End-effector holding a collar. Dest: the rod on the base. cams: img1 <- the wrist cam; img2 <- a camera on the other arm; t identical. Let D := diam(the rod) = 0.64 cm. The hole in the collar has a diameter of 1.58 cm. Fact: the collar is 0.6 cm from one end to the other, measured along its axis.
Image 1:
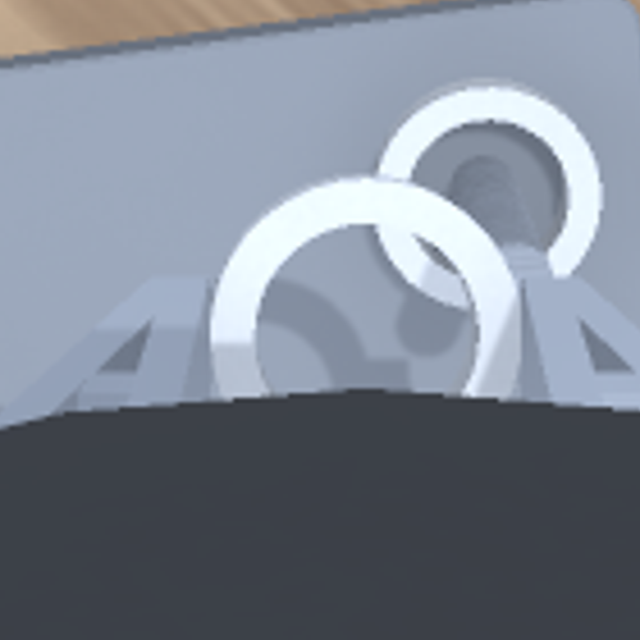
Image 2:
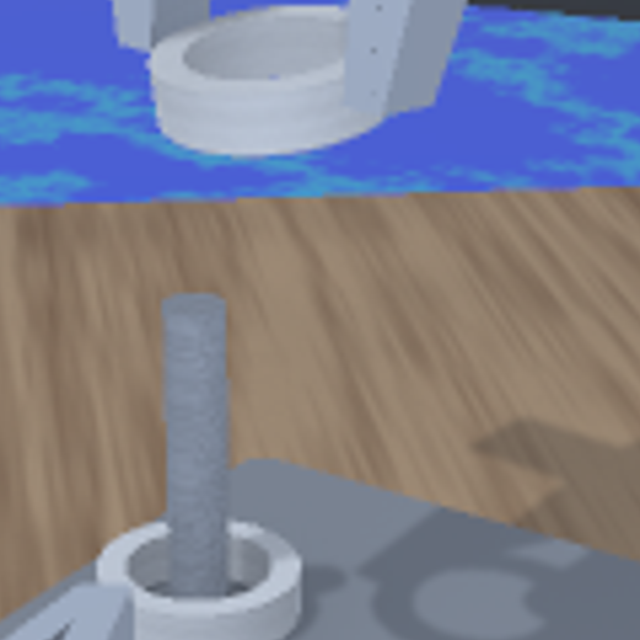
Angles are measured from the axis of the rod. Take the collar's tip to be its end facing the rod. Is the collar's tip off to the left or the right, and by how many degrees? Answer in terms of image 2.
The right, 8°

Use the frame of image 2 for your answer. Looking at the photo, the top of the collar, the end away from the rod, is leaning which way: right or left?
left

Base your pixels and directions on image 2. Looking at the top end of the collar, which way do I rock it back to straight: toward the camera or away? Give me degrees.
Away from the camera, 5°

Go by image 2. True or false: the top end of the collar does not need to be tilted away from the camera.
False

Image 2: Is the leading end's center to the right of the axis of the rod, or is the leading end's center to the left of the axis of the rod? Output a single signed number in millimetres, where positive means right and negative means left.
+8

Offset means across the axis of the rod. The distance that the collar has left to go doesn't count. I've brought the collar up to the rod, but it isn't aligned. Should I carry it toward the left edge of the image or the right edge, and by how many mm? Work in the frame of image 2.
The left edge, 8 mm

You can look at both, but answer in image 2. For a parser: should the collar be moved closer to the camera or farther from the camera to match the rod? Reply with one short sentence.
It should be moved farther from the camera.

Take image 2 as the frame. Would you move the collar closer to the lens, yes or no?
No

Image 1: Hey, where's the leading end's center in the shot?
[361, 325]

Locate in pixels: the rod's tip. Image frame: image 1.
[515, 280]

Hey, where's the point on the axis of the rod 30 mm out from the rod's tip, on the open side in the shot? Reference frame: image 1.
[552, 391]

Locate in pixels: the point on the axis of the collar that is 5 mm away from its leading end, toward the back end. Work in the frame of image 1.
[366, 334]

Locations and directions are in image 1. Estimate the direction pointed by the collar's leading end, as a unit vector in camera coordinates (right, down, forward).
[-0.07, -0.13, 0.99]

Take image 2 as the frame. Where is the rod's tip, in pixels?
[194, 304]

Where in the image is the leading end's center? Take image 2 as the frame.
[279, 109]

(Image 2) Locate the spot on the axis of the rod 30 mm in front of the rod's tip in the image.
[189, 2]

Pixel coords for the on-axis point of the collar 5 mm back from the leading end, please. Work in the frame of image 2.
[272, 55]

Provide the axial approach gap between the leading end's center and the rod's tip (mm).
23 mm

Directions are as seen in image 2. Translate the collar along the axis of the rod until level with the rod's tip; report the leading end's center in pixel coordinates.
[277, 346]

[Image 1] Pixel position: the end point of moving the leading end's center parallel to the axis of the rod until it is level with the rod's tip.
[355, 247]
